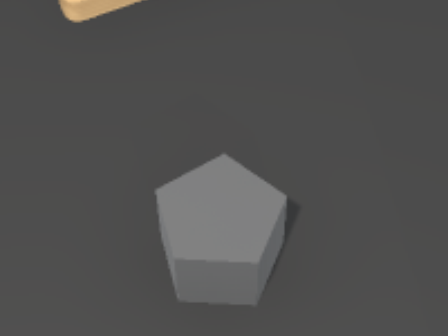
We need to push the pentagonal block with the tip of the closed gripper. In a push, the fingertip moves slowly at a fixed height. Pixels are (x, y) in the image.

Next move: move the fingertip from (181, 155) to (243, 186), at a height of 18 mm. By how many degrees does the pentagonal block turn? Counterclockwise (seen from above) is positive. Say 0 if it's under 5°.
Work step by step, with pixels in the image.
In the image, it goes mostly right.
The center of mass is at (220, 234).
The push's line passes above the center of mass.
Pushing right, above the center of mass, turns it clockwise.
Answer: -27
